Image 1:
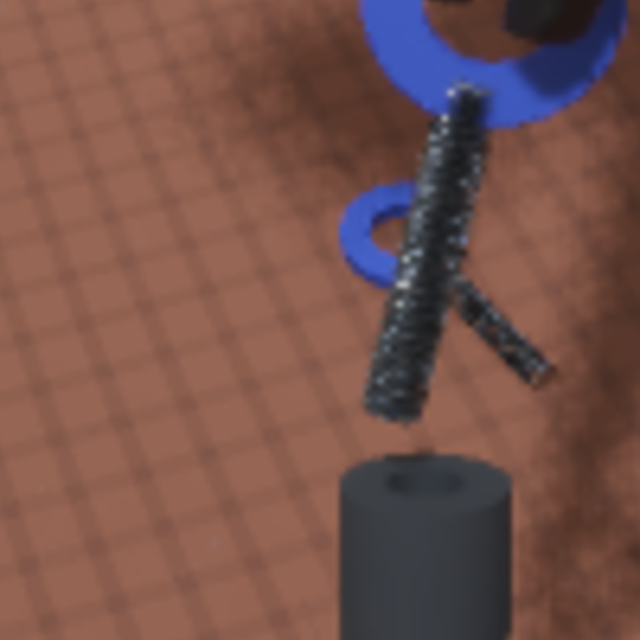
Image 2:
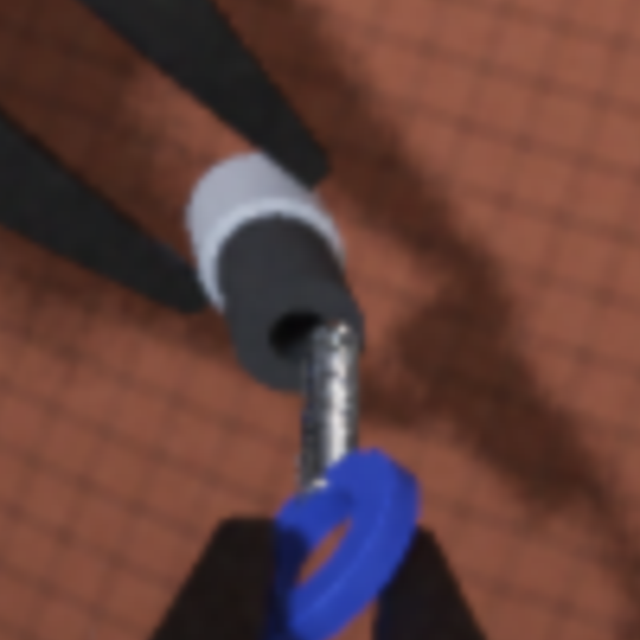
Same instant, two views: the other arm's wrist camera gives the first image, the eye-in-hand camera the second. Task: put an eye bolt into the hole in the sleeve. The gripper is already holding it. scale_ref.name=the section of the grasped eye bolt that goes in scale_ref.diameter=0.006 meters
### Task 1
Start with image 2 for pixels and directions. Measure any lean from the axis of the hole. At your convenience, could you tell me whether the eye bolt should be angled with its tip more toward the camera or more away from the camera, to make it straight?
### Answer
Away
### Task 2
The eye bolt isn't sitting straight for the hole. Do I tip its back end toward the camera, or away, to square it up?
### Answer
Toward
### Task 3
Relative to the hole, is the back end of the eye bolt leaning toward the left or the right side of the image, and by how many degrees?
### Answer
Toward the left side, 12 degrees
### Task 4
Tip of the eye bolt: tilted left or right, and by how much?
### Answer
Right by 12°
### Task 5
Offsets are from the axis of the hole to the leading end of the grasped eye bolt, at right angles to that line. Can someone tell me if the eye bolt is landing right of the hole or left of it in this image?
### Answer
It's landing right of it.
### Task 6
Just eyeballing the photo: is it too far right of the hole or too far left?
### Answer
It's too far right.
